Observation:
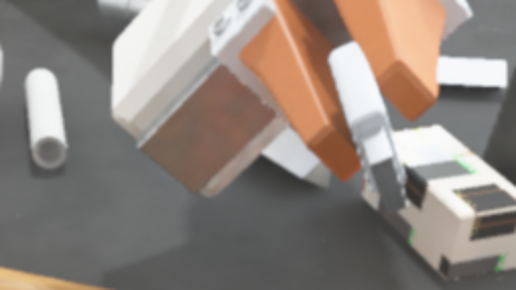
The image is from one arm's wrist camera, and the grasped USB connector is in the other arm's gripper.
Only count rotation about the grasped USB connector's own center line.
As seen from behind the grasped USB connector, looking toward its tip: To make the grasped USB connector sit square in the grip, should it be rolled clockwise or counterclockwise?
Clockwise
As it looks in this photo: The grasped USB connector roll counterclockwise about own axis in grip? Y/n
No
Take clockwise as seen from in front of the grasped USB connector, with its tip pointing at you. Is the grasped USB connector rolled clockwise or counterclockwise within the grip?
Clockwise
